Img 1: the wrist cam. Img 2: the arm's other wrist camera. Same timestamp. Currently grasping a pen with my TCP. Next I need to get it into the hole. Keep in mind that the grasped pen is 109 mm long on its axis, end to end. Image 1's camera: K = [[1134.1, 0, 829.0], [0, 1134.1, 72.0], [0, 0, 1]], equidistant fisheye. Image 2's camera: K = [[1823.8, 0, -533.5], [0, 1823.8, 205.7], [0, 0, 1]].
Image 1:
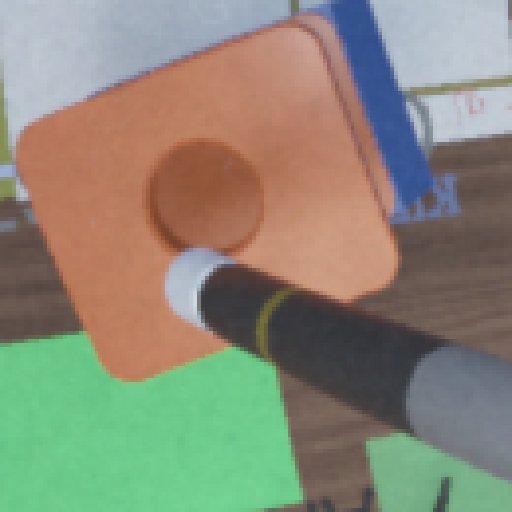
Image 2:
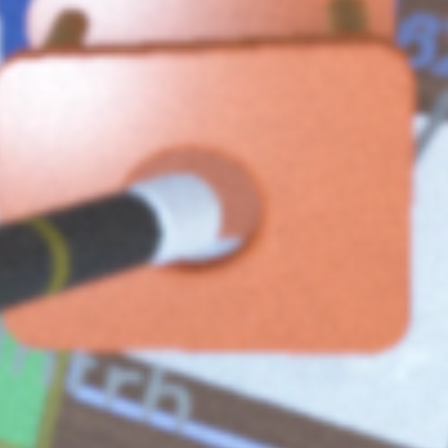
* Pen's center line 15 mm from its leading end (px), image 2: (103, 236)

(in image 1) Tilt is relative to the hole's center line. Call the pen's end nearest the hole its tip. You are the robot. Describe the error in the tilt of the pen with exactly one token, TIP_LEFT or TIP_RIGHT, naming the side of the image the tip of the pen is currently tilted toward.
TIP_LEFT
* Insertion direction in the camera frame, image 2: [0.39, -0.32, 0.86]
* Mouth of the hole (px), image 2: (190, 213)
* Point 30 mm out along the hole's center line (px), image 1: (160, 259)
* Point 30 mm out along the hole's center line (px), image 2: (177, 309)
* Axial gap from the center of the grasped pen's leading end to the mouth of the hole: 17.4 mm
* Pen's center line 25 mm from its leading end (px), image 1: (288, 326)
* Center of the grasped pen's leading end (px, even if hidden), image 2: (188, 211)
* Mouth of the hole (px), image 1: (202, 202)

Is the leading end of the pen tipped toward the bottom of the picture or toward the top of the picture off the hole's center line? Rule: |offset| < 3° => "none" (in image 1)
none

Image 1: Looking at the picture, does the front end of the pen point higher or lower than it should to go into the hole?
lower
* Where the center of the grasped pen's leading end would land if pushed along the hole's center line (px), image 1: (216, 248)
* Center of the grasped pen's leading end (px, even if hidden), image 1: (196, 283)

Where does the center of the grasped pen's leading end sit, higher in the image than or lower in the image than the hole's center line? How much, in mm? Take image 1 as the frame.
6.0 mm lower

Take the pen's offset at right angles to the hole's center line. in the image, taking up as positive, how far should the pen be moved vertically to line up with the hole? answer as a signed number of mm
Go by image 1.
+6.0 mm
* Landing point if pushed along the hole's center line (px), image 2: (195, 162)

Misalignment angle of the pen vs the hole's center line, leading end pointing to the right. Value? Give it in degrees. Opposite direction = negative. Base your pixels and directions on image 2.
30

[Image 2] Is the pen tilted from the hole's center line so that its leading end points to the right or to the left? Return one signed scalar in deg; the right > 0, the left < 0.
30

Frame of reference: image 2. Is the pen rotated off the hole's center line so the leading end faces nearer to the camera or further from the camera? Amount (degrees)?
3° further
